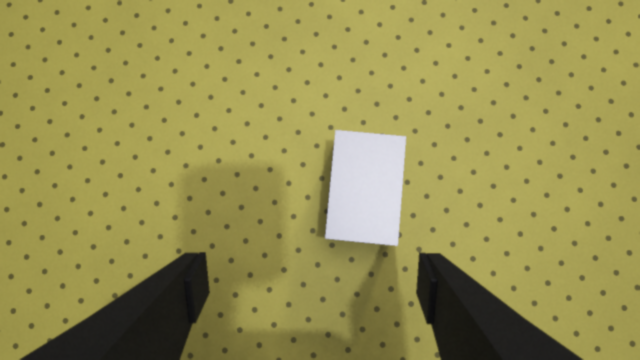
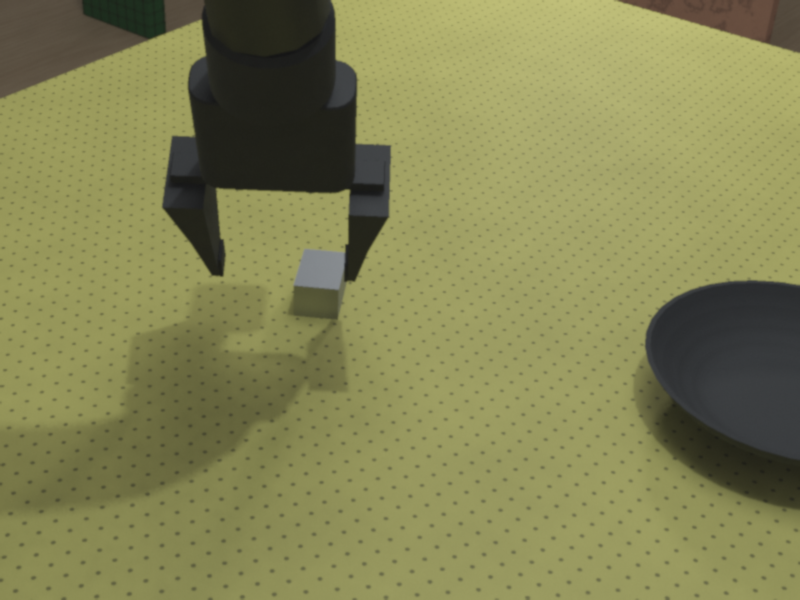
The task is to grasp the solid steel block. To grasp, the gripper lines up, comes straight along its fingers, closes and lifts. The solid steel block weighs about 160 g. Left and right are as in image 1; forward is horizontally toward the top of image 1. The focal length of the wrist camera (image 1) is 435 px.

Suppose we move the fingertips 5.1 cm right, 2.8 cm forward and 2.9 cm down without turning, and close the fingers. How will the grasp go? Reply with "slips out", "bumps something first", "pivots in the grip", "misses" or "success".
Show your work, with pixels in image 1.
Open fingertips: (361, 191) and (532, 191)
Their height above the table: 0.9 cm
Way in: a finger hits the solid steel block at (363, 223).
Answer: bumps something first
